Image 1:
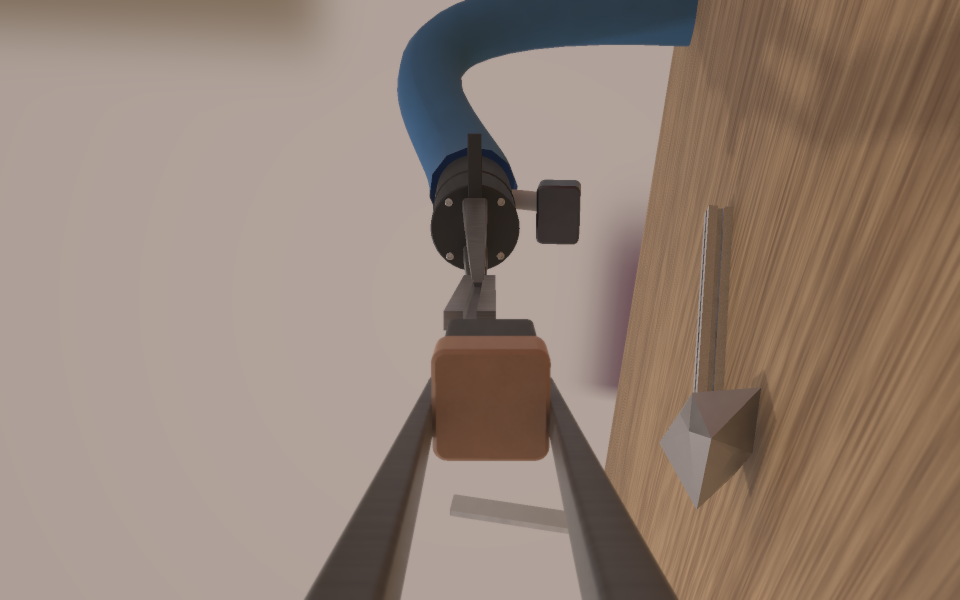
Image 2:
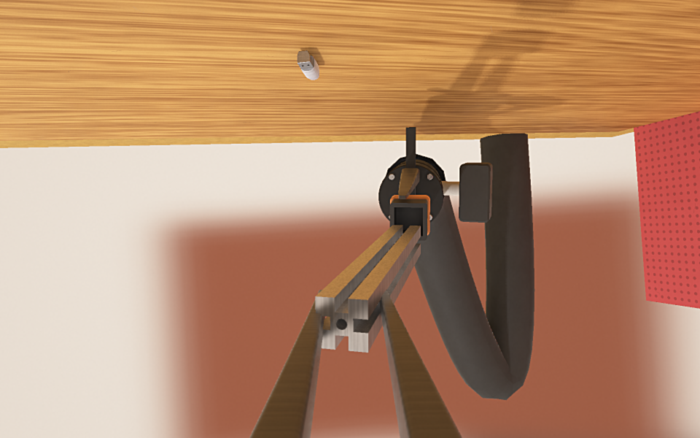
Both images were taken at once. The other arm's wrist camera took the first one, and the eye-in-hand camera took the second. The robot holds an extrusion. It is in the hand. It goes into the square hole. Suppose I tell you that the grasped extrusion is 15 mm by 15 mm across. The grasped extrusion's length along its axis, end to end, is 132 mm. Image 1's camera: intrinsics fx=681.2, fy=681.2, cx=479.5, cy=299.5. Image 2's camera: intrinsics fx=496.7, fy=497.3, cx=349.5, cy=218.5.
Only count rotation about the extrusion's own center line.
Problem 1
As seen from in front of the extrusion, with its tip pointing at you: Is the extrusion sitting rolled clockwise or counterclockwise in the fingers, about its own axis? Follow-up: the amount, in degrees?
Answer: 0°
